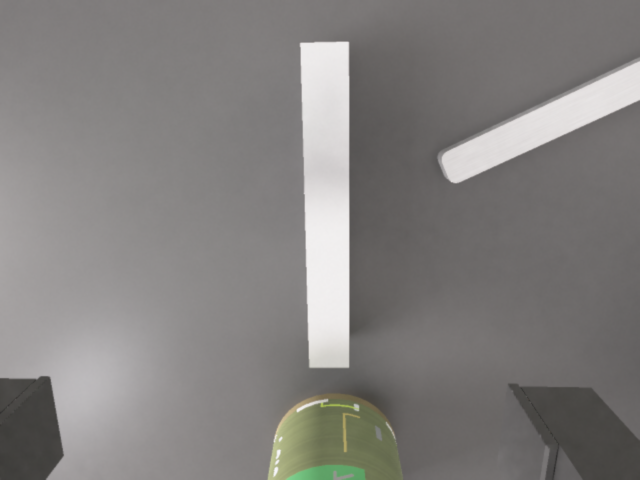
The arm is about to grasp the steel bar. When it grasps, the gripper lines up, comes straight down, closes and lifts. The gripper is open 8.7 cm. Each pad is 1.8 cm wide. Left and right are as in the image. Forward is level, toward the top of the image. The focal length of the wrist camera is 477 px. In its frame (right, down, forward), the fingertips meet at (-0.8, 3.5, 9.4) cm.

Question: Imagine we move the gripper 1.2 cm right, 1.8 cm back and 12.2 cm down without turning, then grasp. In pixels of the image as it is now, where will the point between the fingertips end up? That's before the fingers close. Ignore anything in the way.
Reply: (333, 282)

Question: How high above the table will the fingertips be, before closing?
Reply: 1.7 cm

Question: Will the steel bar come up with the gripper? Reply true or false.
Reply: true
